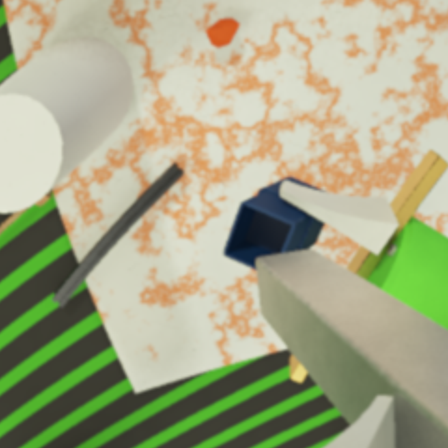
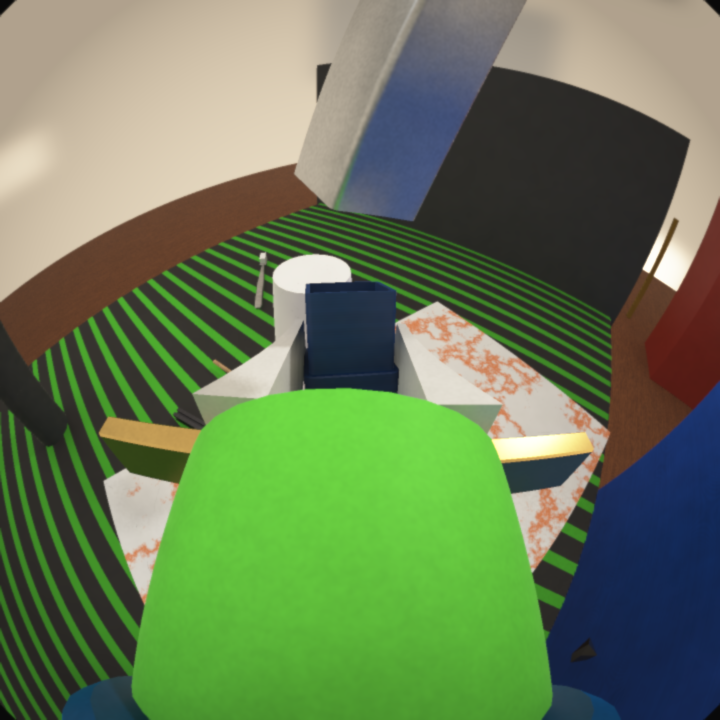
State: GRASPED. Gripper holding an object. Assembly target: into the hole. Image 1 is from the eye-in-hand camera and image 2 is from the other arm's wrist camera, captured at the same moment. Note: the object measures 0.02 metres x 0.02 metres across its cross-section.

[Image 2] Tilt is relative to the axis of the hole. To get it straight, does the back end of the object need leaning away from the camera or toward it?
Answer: Away from the camera

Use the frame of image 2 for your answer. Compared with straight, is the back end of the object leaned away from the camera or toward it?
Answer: Toward the camera

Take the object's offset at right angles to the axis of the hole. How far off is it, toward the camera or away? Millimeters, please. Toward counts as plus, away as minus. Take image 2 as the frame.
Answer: +20.5 mm

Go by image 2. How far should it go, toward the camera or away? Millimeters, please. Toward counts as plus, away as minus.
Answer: -20.5 mm

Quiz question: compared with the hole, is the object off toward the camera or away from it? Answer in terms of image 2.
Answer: Toward it

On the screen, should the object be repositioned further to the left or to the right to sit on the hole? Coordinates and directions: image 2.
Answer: It should be repositioned further to the left.

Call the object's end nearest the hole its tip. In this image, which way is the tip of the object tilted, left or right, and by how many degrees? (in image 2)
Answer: Left, 19 degrees

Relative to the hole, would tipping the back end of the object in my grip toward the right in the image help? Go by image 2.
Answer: No

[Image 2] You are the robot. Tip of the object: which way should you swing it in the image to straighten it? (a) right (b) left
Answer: a
